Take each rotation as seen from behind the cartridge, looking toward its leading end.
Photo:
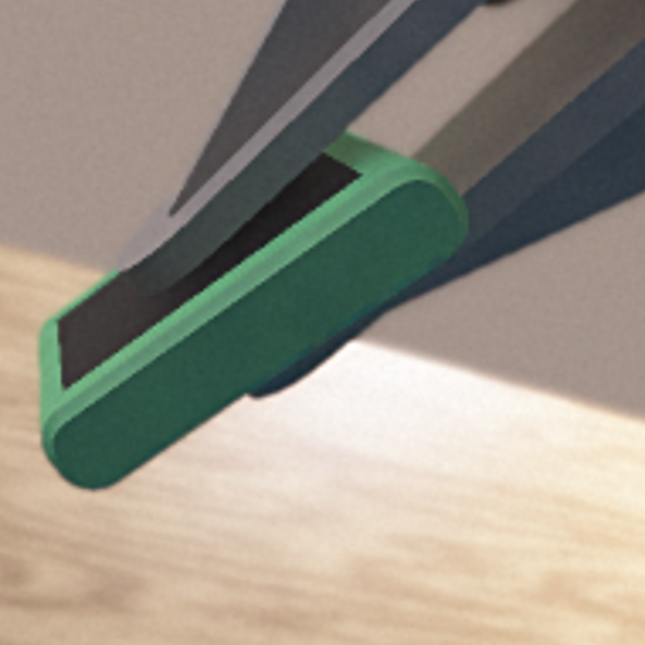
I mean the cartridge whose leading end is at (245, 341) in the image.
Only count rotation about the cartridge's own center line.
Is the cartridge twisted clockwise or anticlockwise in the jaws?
Anticlockwise
